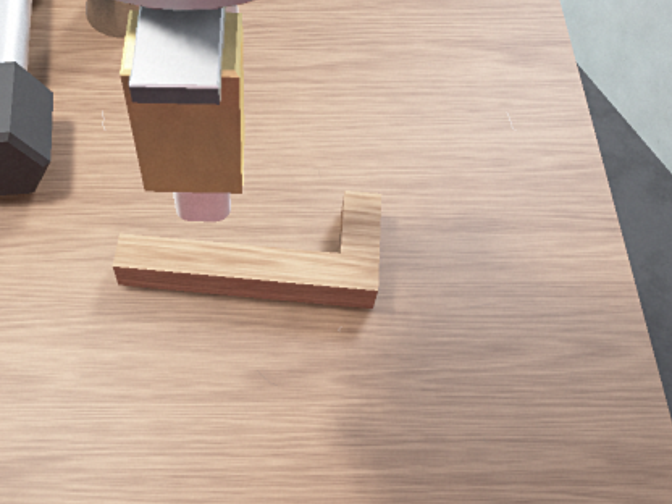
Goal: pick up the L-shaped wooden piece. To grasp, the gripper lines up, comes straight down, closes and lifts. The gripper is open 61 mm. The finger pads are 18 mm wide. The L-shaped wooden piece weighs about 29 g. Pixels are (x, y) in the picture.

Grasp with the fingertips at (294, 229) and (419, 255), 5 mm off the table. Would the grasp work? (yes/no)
yes
